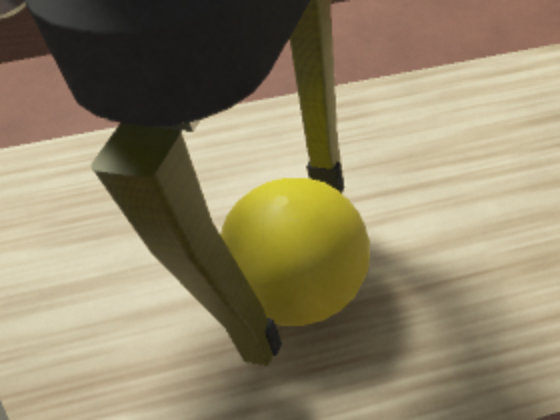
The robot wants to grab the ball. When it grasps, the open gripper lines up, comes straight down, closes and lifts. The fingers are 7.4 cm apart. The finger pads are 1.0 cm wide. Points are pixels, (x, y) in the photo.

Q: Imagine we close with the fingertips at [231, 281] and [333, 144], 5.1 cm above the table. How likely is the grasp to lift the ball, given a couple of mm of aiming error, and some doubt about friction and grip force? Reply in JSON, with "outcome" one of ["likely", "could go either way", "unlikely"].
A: {"outcome": "unlikely"}
